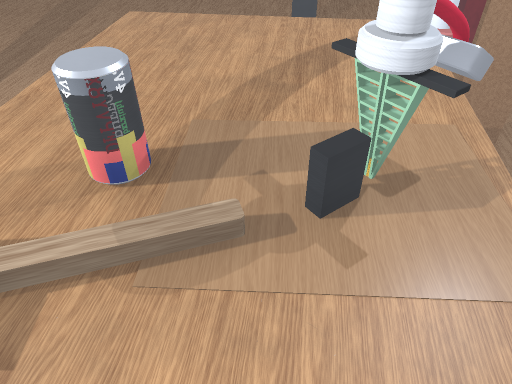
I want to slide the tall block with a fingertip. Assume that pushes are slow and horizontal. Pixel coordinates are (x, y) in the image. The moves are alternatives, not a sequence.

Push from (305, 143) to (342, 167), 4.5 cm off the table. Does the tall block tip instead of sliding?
Yes.

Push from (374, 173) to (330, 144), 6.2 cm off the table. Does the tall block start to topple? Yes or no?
Yes

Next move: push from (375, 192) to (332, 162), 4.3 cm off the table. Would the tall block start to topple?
Yes
